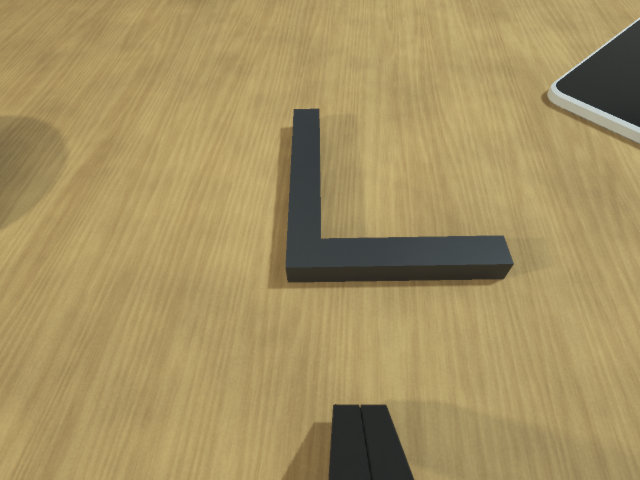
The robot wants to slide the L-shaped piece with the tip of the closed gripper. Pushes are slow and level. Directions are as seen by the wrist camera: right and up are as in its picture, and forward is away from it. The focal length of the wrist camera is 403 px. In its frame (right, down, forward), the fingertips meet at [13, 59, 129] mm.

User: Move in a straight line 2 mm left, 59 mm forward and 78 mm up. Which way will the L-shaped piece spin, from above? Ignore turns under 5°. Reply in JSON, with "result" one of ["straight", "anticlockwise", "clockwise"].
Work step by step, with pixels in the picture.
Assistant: The push goes from [359, 422] to [343, 199].
In the picture, it goes mostly up.
The center of mass is at [346, 212].
The push's line passes through the center of mass.
Pushing up, through the center of mass, slides it with almost no turn.
Answer: {"result": "straight"}
